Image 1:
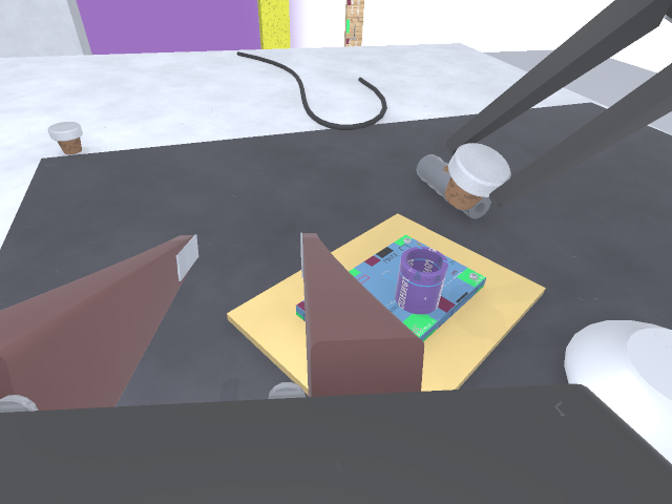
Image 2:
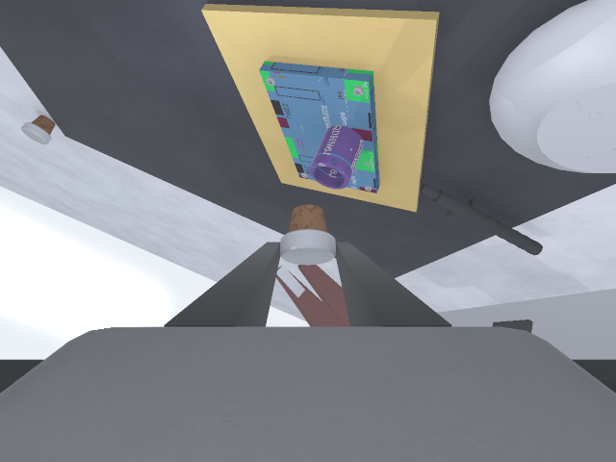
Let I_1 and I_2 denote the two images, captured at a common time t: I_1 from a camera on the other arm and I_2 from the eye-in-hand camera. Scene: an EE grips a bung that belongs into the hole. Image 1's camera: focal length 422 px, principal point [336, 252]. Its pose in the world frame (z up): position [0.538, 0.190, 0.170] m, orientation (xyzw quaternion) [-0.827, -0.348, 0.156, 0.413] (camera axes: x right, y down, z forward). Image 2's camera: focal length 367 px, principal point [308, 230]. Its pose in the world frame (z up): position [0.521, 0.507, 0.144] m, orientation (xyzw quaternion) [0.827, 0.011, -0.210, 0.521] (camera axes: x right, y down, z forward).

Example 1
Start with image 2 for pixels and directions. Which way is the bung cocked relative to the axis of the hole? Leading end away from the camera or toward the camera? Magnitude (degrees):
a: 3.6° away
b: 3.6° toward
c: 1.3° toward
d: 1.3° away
a
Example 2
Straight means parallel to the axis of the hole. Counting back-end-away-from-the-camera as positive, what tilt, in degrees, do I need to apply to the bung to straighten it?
3.6 degrees
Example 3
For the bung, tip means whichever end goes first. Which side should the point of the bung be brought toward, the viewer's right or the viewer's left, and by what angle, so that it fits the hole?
The viewer's right, 20.7°
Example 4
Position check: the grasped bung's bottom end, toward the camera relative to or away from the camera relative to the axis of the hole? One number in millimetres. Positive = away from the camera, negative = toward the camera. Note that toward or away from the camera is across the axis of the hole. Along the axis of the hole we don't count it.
-15.5
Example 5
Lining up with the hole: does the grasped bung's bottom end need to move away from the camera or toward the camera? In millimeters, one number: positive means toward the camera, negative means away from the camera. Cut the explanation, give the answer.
-15.5
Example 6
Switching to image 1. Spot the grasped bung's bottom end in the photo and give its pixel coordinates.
[459, 197]
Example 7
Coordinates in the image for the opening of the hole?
[424, 260]
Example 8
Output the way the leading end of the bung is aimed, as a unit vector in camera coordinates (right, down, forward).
[-0.22, 0.55, 0.80]
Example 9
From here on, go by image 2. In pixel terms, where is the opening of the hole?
[328, 177]
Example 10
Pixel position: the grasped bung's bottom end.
[308, 211]
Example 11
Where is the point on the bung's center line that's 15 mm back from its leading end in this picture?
[308, 240]
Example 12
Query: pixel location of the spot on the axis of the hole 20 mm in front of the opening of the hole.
[316, 207]
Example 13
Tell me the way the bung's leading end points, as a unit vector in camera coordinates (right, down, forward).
[0.00, -0.92, 0.39]
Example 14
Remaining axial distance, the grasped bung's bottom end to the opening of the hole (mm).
31.4 mm
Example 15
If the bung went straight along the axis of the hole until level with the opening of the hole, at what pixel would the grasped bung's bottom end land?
[329, 160]
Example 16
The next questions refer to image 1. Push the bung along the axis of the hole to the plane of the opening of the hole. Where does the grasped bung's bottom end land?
[446, 250]
